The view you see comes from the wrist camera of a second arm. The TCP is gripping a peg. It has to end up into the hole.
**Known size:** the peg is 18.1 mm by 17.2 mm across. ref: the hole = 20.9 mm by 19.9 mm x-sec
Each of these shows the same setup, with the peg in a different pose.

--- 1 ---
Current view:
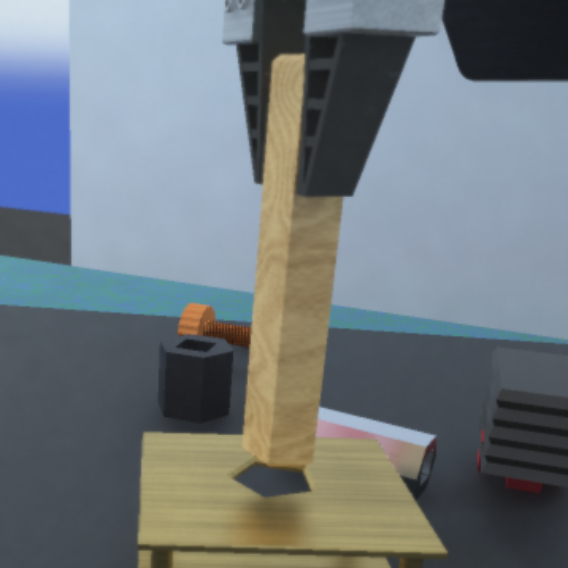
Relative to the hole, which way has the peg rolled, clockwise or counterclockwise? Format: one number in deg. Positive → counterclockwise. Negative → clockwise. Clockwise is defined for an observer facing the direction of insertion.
-8

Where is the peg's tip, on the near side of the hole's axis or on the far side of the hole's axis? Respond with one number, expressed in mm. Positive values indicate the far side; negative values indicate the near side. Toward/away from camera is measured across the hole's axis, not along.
-2.7

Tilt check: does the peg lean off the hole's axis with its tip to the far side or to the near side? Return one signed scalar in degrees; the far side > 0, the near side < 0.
0

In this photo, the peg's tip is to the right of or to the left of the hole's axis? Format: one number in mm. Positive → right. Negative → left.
1.1

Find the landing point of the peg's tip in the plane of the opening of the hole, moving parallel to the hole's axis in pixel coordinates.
(277, 481)

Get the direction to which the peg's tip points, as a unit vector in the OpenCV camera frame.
[-0.03, 0.93, 0.37]

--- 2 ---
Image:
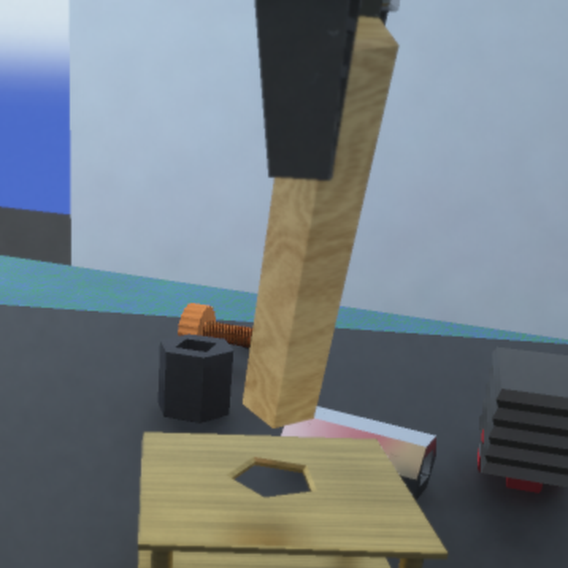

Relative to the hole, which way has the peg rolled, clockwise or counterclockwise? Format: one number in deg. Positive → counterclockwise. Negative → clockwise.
3

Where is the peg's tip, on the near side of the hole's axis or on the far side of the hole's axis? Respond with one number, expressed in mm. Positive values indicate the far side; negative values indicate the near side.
4.4

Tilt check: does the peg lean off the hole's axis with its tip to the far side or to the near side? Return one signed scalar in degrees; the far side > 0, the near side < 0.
21

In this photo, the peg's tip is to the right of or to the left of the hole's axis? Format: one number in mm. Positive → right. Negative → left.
-0.3

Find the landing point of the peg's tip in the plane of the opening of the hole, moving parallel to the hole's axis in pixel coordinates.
(273, 469)

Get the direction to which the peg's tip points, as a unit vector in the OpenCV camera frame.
[-0.02, 0.73, 0.68]

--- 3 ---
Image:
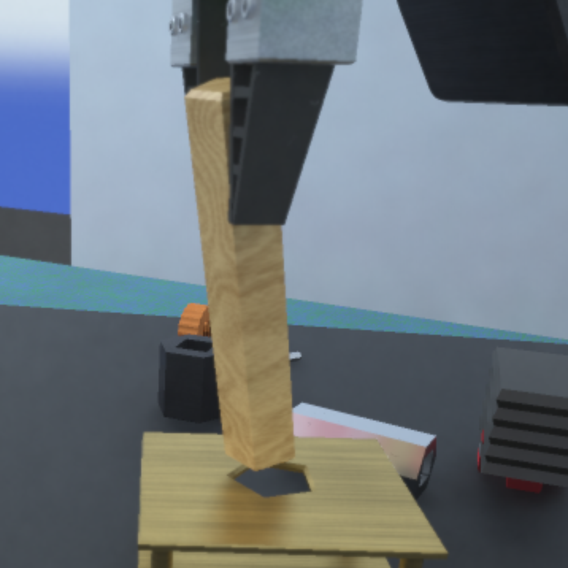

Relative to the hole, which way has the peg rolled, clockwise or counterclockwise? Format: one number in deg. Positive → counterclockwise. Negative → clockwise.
1

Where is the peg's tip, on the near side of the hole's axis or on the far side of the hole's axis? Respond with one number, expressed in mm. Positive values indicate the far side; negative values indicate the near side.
4.1

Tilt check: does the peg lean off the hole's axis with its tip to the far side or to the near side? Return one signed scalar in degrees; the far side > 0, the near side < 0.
12

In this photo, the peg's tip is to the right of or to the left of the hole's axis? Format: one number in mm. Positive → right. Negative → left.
-3.5

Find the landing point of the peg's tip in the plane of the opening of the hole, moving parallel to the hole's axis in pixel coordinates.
(260, 468)

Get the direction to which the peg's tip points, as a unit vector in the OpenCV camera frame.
[0.14, 0.84, 0.52]

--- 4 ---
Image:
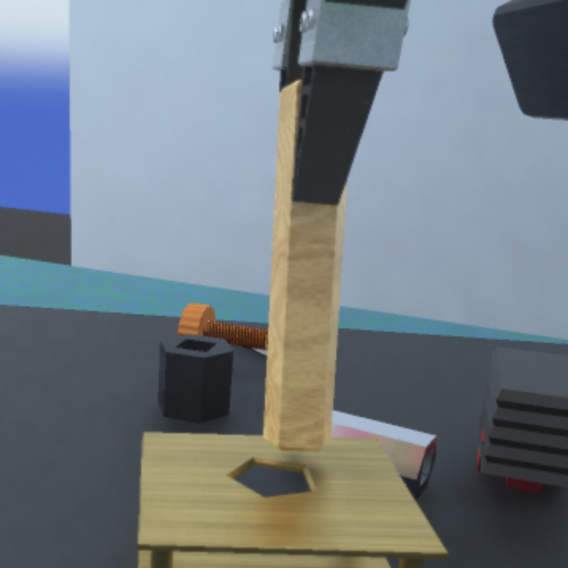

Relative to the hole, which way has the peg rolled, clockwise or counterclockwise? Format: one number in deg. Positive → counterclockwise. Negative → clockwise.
-23

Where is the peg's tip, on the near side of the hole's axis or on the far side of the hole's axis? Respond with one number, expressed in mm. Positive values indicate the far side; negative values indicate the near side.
11.9

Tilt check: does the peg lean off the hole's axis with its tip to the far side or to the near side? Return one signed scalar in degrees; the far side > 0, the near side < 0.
-11

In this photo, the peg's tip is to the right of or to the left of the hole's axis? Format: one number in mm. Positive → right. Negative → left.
5.4

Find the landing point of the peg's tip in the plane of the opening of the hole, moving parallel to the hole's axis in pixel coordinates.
(296, 459)

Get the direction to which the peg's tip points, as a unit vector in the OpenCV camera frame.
[-0.02, 0.98, 0.18]

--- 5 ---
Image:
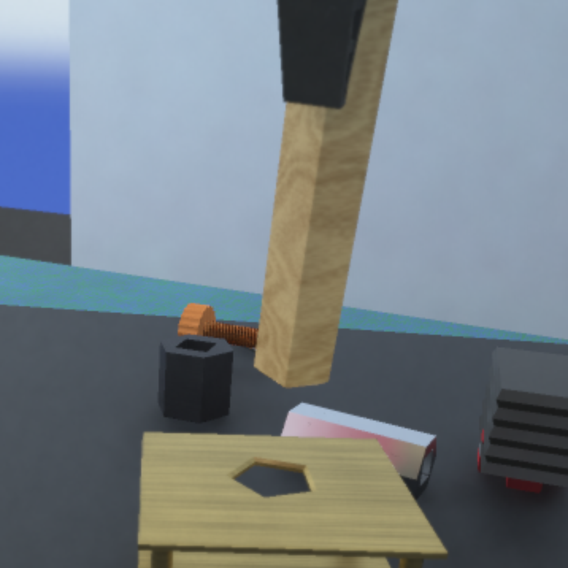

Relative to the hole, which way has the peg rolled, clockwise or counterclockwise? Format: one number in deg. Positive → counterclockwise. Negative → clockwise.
-1

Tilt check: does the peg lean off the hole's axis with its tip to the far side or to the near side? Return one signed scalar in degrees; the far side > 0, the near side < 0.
11

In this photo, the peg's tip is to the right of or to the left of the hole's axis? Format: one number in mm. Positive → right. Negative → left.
2.2

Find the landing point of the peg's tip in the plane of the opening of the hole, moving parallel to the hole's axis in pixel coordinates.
(282, 477)

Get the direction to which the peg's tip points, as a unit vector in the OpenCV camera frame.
[-0.03, 0.84, 0.54]

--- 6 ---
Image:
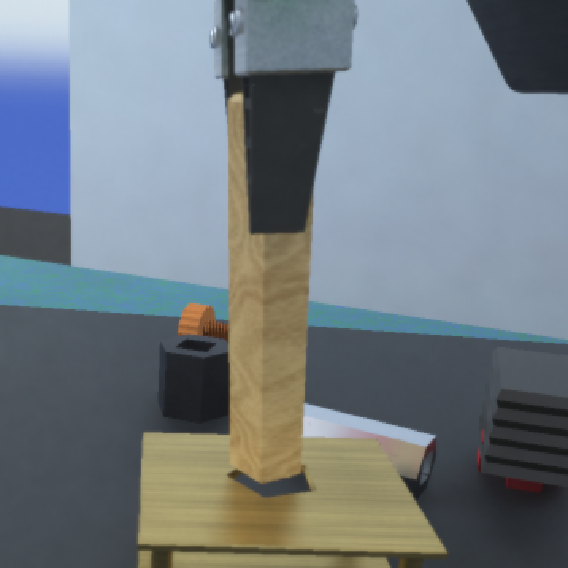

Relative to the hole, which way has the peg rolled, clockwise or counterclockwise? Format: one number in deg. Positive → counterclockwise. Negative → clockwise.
1

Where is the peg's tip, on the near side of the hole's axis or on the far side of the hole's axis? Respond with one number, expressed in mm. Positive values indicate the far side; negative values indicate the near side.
2.2

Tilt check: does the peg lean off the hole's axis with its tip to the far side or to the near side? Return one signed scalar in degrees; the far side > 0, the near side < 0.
8

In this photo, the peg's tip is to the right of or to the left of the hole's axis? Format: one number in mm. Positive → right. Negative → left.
-1.9

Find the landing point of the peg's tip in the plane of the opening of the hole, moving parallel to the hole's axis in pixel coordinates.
(266, 472)

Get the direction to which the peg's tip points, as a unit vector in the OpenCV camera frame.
[0.06, 0.87, 0.49]

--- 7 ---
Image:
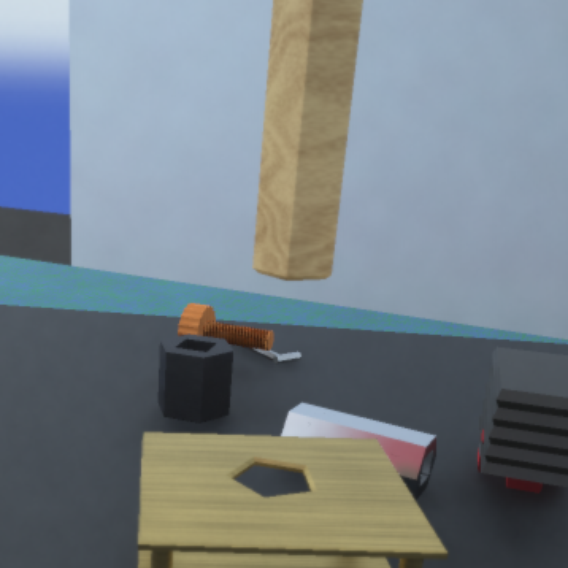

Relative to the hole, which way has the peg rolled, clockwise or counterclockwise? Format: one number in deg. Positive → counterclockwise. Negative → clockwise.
0

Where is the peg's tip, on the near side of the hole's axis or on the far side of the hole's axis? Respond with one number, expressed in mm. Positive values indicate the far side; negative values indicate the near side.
0.0

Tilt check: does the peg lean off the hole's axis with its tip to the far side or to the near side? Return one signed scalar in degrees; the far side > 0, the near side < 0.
0

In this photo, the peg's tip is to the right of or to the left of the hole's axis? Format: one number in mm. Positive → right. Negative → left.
0.0

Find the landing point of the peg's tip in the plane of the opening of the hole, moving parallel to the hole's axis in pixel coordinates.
(273, 476)

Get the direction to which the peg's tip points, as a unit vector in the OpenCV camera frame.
[-0.03, 0.93, 0.37]

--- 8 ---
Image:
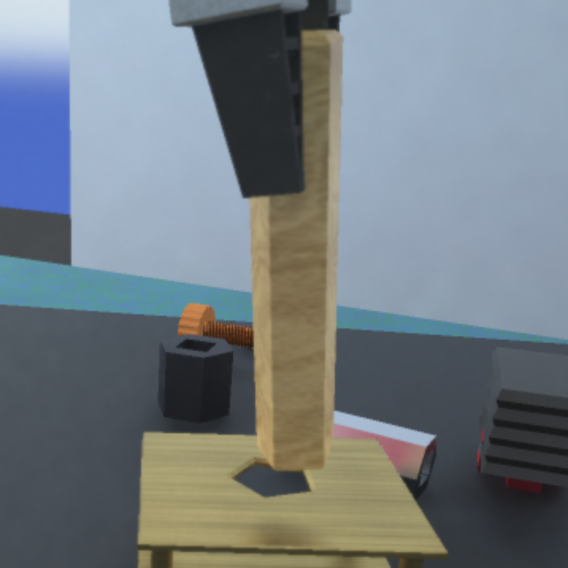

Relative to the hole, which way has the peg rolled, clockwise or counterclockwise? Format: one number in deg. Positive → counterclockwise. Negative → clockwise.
-22

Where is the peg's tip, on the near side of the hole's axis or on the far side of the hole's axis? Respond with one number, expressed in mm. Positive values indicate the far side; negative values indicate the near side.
-10.5

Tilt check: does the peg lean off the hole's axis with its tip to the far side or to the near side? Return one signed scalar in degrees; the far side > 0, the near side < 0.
9

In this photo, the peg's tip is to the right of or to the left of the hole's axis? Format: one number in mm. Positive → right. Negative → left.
4.9

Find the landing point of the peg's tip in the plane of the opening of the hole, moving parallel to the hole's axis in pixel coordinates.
(291, 497)

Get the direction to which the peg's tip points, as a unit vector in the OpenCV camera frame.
[0.09, 0.87, 0.49]
